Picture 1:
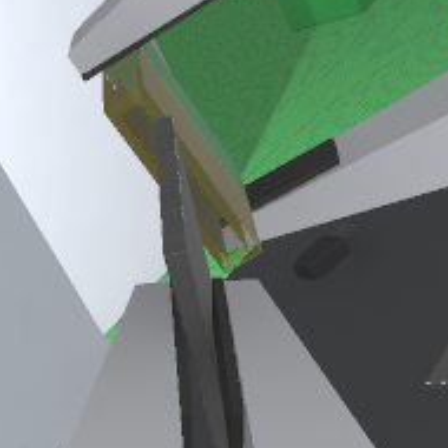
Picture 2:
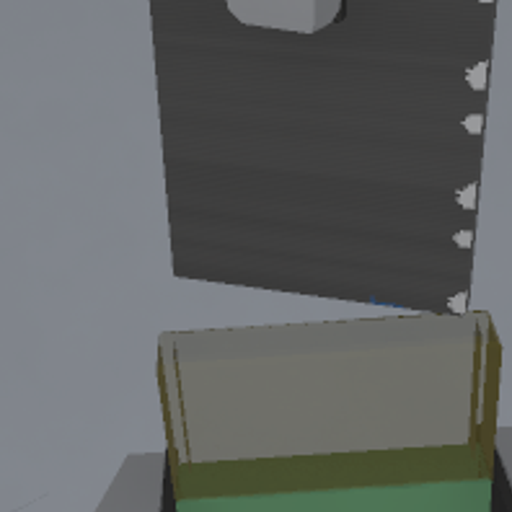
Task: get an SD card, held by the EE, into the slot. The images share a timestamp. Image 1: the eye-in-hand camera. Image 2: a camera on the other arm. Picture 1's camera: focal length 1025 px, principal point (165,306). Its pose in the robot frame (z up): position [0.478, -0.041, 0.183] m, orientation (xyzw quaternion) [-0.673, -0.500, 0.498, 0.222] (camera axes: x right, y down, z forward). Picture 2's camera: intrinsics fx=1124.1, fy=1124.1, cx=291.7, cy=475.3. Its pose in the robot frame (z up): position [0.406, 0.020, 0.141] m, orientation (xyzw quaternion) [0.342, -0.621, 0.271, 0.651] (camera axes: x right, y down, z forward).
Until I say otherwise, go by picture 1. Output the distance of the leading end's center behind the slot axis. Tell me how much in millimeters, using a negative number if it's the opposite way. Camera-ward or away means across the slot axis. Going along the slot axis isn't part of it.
1

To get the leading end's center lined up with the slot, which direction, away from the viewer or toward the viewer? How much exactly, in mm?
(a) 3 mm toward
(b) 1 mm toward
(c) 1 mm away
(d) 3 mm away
b

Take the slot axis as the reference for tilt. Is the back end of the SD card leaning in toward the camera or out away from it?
toward

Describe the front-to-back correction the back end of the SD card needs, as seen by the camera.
Leaning away from the camera

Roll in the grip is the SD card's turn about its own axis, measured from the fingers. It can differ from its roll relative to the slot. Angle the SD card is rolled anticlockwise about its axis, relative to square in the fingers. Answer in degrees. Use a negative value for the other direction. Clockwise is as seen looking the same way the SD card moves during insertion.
12

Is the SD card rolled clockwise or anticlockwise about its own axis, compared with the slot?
clockwise

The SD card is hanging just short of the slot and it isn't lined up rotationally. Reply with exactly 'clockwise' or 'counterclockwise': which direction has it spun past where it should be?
clockwise

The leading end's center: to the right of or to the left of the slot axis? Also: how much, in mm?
left, 1 mm

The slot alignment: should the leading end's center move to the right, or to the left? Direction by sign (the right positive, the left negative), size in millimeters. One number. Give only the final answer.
1

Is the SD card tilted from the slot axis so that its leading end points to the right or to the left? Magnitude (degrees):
right, 1 degree

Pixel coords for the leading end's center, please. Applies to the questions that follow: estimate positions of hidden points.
(185,207)

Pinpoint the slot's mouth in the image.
(187,186)

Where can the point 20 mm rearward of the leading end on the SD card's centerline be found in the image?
(195,294)

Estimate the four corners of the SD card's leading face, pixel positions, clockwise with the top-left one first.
(154,119), (172,115), (214,288), (197,291)

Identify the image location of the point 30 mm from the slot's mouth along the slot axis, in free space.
(211,324)

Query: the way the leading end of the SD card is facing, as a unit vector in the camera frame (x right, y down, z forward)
[-0.03, -0.53, 0.84]

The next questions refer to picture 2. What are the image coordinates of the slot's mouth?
(326,336)

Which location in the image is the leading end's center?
(317,291)

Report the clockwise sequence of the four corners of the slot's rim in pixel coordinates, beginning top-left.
(174,337), (475,316), (482,335), (173,356)

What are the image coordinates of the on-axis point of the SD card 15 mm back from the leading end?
(317,104)

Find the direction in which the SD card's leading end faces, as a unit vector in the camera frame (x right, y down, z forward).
[0.01, 0.79, 0.61]

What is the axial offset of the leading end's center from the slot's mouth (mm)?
4 mm

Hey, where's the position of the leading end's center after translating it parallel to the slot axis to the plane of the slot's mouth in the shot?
(319,331)

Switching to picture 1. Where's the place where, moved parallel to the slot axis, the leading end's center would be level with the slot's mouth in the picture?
(183,193)

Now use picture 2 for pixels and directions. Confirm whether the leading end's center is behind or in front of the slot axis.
behind
